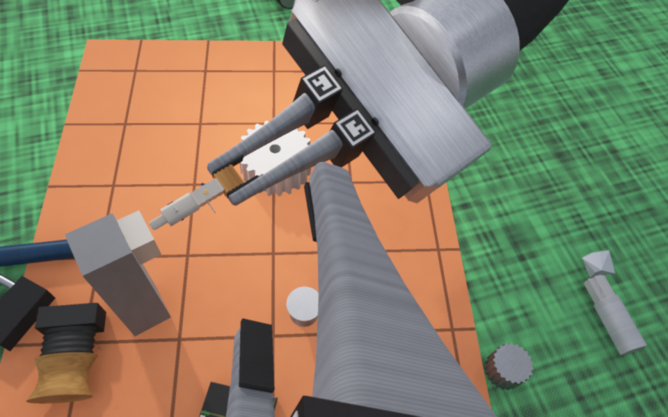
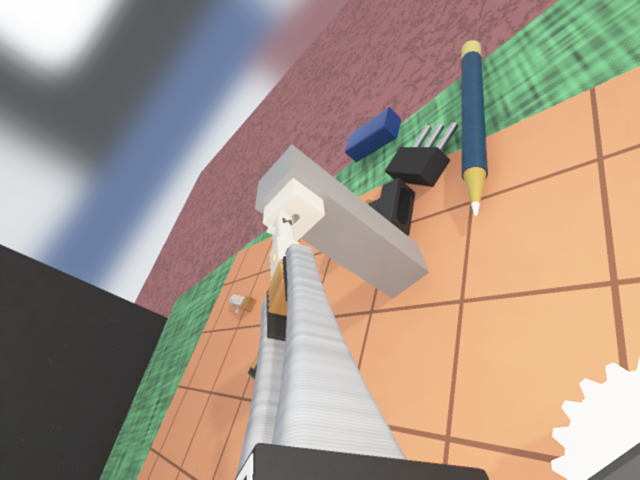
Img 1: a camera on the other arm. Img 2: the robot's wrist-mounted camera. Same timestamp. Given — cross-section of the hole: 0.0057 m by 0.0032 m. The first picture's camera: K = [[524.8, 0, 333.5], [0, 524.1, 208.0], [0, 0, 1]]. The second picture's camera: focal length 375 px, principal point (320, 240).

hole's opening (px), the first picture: (150, 232)
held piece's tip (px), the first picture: (150, 226)
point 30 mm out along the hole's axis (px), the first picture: (206, 206)
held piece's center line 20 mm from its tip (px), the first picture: (187, 205)
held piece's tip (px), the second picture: (281, 214)
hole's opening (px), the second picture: (293, 219)
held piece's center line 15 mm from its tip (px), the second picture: (282, 234)
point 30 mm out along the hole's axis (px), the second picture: (294, 271)
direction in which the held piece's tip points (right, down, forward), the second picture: [-0.13, -0.53, 0.84]
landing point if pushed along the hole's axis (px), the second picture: (281, 212)
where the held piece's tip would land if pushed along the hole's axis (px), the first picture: (148, 228)
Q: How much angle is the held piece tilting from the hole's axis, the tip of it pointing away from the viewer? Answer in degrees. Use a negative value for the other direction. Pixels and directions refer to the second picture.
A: 6
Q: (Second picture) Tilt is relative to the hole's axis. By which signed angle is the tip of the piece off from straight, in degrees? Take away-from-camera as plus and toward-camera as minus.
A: +6°
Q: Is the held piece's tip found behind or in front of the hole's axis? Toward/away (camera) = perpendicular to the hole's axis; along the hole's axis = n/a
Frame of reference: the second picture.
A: in front
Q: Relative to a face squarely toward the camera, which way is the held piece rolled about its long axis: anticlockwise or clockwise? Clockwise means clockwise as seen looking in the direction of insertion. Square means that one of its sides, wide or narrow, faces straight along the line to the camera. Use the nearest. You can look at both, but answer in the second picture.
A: clockwise
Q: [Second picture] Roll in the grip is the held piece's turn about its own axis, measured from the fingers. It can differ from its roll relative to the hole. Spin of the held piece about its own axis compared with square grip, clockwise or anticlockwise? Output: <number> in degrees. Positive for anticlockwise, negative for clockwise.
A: 2
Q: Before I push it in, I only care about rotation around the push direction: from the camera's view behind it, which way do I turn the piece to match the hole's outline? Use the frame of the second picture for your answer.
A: Clockwise
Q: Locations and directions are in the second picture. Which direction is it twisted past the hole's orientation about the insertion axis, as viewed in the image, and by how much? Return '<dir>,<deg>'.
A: counterclockwise,20
